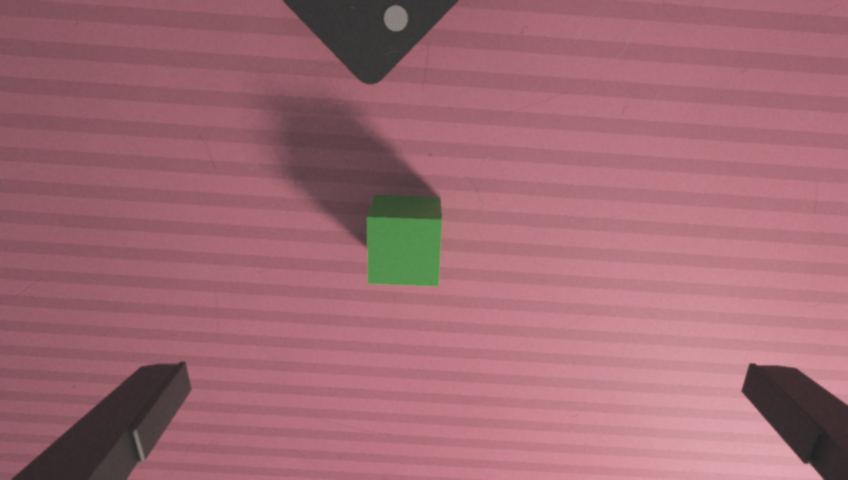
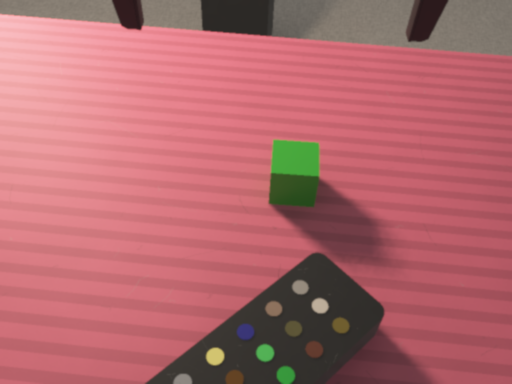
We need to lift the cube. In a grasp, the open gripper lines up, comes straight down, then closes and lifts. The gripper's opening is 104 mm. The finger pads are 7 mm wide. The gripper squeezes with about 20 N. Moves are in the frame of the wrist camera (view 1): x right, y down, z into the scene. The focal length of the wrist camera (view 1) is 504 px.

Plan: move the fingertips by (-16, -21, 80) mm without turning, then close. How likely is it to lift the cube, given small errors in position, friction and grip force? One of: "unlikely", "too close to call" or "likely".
likely

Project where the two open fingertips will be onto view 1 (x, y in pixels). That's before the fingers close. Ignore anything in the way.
(250, 251) and (551, 251)

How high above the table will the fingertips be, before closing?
22 mm

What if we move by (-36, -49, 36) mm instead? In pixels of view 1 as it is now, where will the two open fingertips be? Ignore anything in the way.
(113, 149) and (514, 148)

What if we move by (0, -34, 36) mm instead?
(253, 206) and (655, 206)

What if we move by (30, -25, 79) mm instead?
(382, 242) and (684, 242)
